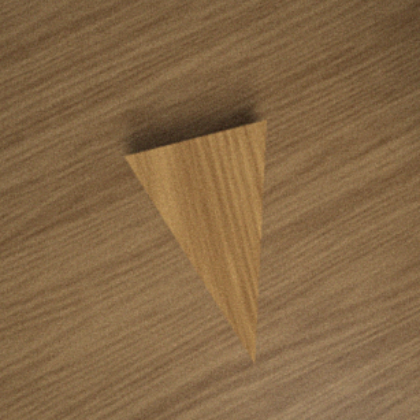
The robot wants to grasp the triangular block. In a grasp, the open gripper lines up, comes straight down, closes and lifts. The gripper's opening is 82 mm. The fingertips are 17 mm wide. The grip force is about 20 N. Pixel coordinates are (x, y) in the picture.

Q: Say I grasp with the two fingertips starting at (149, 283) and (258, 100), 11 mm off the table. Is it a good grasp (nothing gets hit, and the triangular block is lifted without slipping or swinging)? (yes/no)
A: yes
